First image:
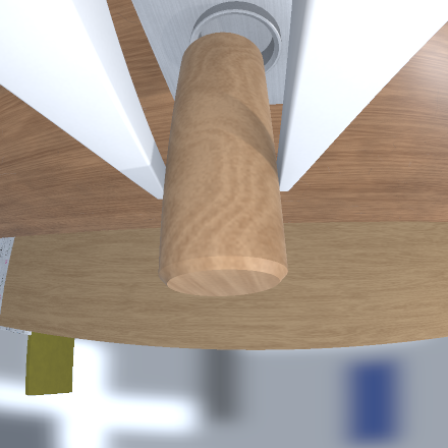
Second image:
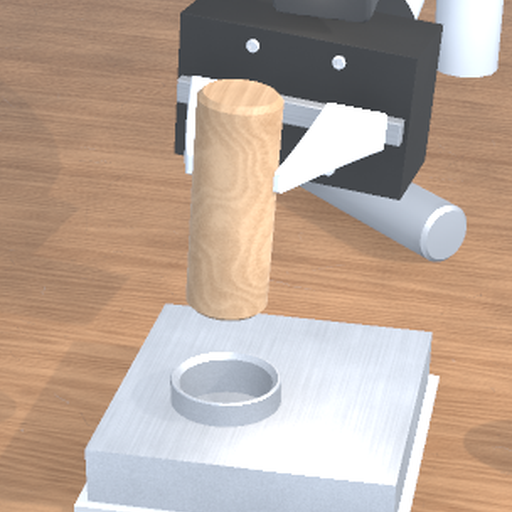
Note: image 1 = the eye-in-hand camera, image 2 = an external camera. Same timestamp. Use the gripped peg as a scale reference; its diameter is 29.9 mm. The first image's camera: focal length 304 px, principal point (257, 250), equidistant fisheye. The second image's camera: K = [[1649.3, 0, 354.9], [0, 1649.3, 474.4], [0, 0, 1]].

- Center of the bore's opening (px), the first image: (235, 49)
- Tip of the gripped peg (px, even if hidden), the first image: (222, 63)
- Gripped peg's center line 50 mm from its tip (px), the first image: (221, 170)
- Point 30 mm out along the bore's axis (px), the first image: (231, 89)
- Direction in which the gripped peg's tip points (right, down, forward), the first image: [-0.06, -0.94, 0.33]
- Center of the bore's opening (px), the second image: (226, 376)
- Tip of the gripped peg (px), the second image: (226, 304)
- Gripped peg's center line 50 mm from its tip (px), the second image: (234, 178)
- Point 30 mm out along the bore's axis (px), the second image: (226, 304)
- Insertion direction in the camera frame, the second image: [-0.04, 0.84, 0.54]
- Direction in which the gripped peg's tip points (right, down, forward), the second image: [-0.10, 0.83, 0.55]
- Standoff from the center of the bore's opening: 25.0 mm
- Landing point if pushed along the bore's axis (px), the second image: (226, 363)
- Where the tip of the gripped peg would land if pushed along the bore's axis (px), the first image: (226, 31)
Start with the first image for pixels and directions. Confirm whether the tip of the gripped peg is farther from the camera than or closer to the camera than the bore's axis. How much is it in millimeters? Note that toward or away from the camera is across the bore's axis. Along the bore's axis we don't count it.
Closer, 8.9 mm
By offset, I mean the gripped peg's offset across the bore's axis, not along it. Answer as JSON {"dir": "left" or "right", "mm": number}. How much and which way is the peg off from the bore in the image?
{"dir": "left", "mm": 4.5}
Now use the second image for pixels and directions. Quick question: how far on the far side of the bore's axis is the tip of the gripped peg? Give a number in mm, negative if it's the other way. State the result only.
10.0
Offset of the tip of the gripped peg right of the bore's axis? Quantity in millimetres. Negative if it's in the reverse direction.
0.1
